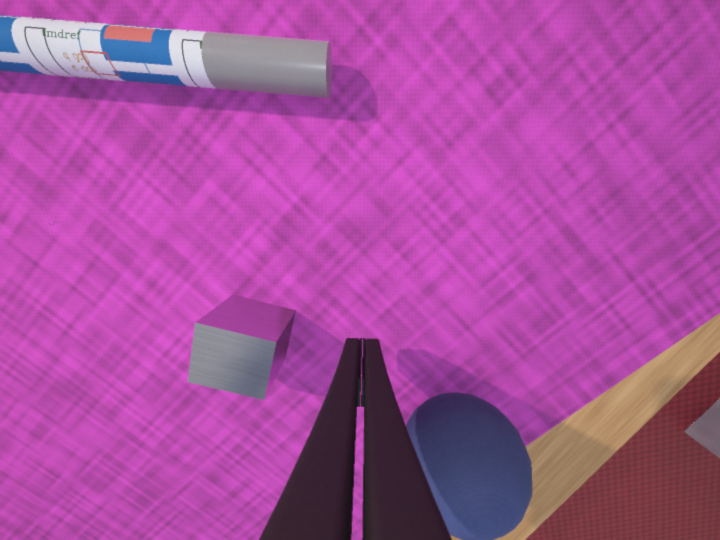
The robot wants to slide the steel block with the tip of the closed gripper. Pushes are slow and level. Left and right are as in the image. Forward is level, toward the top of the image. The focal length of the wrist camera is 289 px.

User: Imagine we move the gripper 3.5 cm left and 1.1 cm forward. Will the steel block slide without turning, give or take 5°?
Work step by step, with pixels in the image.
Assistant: The push goes from [362, 349] to [272, 322].
In the image, it goes mostly left.
The center of mass is at [247, 342]. Projected to the push's height, it's at [242, 348].
The push's line passes above the center of mass.
Pushing left, above the center of mass, turns it counterclockwise.
Answer: No.

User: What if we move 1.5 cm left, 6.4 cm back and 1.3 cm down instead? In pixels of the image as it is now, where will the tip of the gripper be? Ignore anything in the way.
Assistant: [331, 451]

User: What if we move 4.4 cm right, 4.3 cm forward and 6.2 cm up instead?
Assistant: [659, 303]
